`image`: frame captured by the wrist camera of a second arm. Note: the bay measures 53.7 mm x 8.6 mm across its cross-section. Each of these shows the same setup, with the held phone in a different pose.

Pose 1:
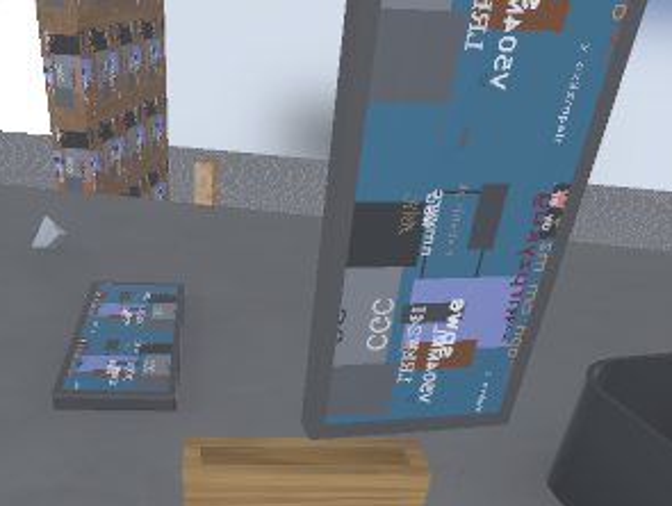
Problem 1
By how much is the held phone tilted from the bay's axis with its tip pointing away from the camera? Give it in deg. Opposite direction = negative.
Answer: 0
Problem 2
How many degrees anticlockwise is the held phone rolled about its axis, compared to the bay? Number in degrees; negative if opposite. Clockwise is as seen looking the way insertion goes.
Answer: 8
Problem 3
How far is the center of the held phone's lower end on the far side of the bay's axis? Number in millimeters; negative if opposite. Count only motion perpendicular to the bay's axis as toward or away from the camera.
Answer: 6.3

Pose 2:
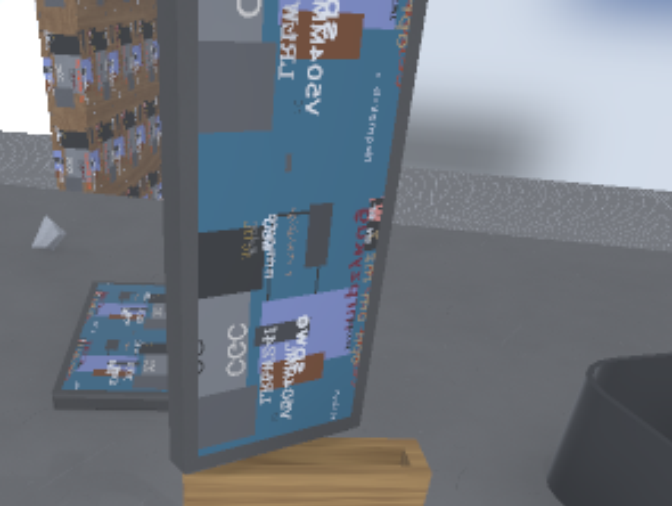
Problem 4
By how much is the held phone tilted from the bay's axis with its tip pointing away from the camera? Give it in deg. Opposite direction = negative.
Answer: -2
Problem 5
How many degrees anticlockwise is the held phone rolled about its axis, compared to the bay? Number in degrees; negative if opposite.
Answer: 28
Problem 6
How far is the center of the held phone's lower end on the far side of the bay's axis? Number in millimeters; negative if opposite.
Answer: -1.2
